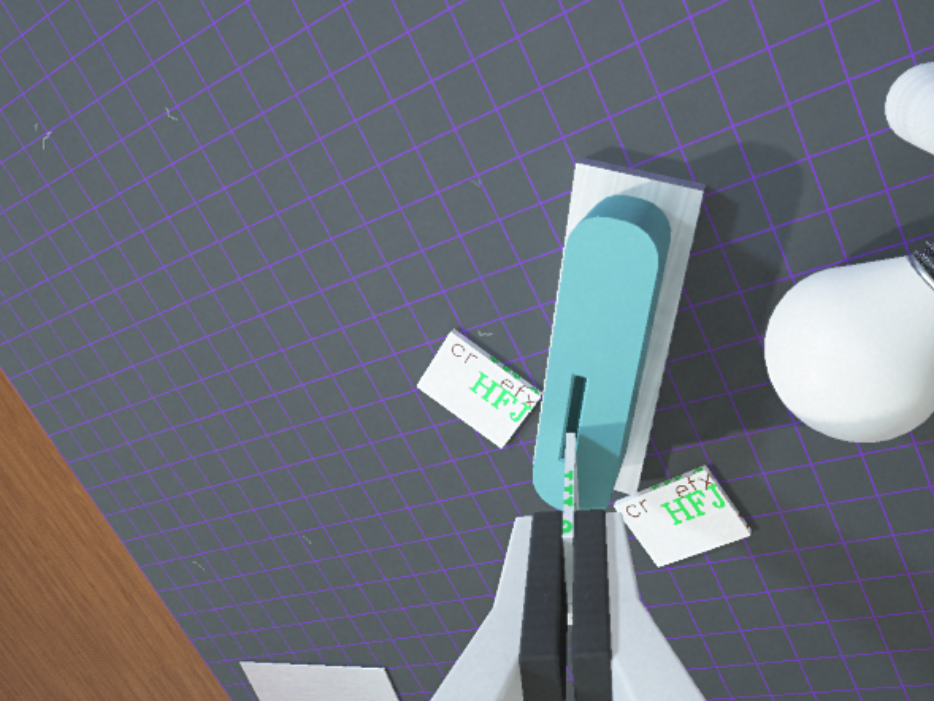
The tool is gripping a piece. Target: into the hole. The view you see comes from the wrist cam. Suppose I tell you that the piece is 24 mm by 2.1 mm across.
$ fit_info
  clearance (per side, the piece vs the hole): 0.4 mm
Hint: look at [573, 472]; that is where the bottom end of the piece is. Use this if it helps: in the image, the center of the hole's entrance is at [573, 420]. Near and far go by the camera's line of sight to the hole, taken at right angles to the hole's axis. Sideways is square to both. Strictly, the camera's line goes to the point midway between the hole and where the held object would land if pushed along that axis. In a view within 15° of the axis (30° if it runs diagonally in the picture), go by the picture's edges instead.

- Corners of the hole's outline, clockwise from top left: [574, 376], [586, 379], [571, 463], [560, 459]
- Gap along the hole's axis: 0.8 mm
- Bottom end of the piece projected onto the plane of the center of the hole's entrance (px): [573, 469]
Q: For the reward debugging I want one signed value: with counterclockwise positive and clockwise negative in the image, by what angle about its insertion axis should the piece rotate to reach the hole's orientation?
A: -11°
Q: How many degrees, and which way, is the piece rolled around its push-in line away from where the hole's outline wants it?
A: 11° counterclockwise.
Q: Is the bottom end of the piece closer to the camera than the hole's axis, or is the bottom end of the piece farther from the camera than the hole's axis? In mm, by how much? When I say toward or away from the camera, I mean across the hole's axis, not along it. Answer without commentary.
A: Farther, 13.5 mm
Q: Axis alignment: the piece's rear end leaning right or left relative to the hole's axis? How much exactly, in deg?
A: Right, 16°
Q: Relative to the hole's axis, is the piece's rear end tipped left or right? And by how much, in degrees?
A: Right, 16°
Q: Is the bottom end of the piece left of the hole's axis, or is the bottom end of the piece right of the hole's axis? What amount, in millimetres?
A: Right, 5.3 mm
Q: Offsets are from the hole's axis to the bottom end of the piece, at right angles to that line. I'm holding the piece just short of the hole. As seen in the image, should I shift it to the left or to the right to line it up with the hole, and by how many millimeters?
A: To the left, 5.3 mm
